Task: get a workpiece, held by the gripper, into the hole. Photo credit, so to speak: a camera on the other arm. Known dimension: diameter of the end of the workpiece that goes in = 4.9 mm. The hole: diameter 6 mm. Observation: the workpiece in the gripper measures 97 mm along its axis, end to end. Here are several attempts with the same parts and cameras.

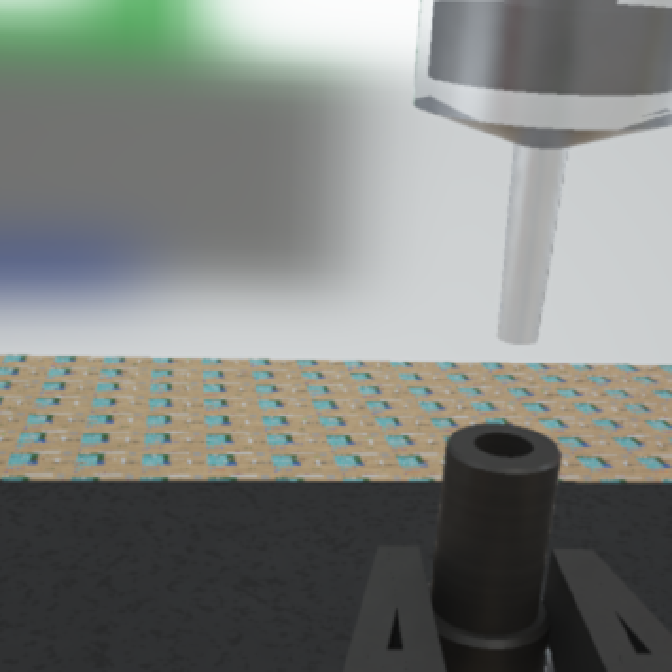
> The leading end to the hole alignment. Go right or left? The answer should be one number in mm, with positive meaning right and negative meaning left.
0.0
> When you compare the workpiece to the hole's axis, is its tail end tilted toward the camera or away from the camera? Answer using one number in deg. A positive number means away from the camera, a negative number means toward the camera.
0
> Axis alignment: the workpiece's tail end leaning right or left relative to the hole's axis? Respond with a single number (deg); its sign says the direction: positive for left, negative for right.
0
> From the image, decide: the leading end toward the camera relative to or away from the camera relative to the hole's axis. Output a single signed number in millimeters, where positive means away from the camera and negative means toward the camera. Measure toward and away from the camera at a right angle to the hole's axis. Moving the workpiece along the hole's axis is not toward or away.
0.0
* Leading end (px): (517, 337)
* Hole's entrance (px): (503, 444)
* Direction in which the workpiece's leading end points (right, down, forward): [-0.03, 0.90, 0.44]

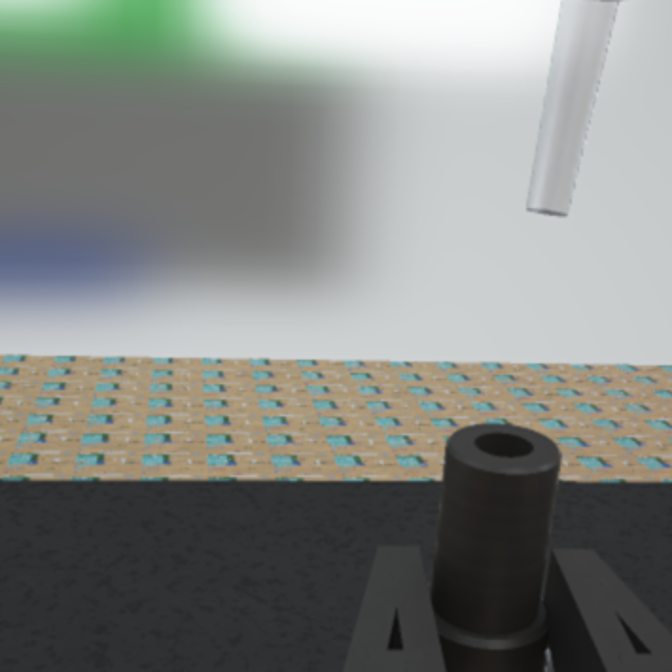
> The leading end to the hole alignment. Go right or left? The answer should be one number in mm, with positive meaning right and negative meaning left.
-1.2
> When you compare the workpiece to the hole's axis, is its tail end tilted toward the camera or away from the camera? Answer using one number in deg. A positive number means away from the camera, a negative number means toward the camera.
5
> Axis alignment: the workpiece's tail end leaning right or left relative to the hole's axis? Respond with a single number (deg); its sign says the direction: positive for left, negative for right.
-4
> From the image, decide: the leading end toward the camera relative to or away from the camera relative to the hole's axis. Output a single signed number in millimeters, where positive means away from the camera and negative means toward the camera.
0.5
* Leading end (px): (546, 212)
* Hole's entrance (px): (503, 444)
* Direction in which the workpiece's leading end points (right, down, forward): [-0.12, 0.92, 0.37]

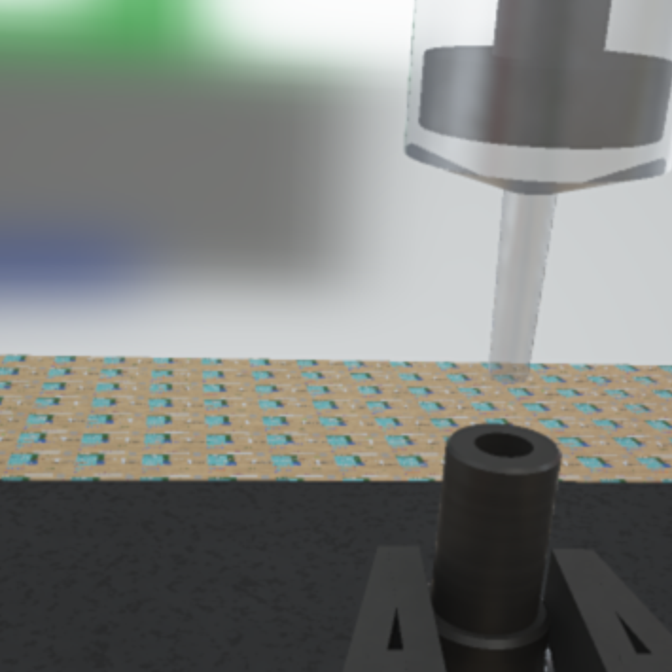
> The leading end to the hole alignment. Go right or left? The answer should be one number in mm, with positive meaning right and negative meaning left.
0.4
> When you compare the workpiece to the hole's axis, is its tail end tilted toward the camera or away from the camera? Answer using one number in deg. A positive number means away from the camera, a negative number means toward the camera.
0
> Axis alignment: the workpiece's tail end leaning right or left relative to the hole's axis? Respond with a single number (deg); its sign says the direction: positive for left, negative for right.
0
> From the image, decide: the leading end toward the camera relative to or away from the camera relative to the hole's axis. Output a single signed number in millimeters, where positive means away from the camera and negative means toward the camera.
0.1
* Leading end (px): (507, 376)
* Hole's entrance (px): (503, 444)
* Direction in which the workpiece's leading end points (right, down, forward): [-0.03, 0.90, 0.44]

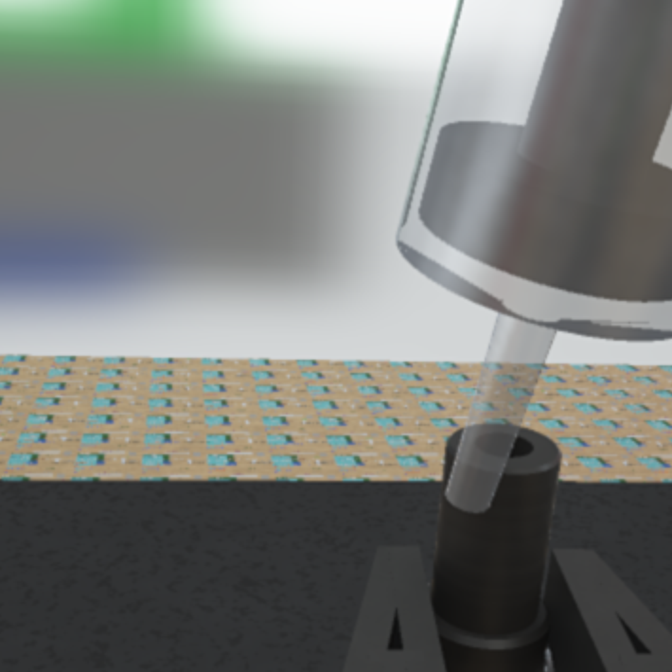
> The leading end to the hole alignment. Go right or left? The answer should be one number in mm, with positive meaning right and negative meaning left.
2.7
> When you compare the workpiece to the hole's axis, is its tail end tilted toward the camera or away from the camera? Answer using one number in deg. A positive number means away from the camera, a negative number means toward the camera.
-3
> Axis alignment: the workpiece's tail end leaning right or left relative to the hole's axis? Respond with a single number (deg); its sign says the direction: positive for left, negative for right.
-11
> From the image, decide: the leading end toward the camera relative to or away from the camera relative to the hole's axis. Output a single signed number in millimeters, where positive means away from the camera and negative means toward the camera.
-16.8
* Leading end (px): (467, 499)
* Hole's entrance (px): (503, 444)
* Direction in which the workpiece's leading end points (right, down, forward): [-0.20, 0.84, 0.50]

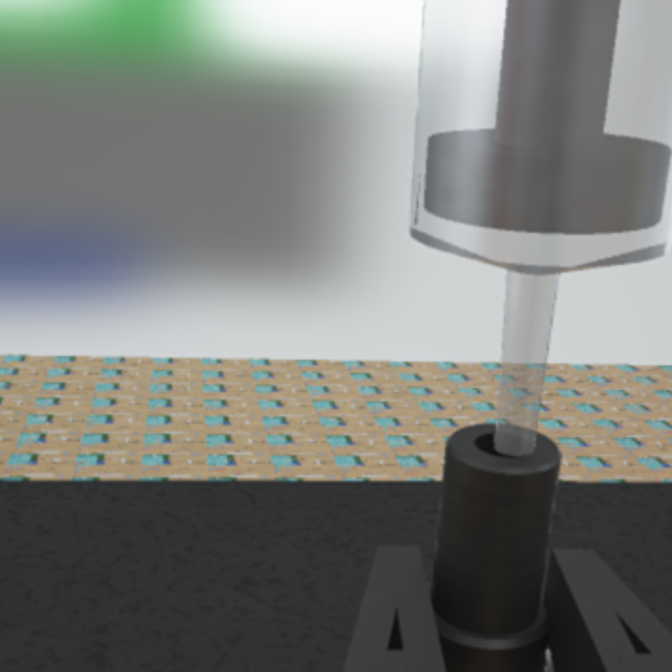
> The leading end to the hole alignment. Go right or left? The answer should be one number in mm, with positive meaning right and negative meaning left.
-1.0
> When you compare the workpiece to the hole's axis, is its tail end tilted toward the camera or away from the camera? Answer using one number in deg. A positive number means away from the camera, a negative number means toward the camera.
2
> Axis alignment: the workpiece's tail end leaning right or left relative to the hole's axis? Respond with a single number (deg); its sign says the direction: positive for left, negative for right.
1
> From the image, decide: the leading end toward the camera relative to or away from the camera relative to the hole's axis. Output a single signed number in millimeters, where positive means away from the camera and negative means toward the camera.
-1.0
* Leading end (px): (514, 448)
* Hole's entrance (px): (503, 444)
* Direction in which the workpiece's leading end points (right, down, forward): [-0.02, 0.92, 0.40]
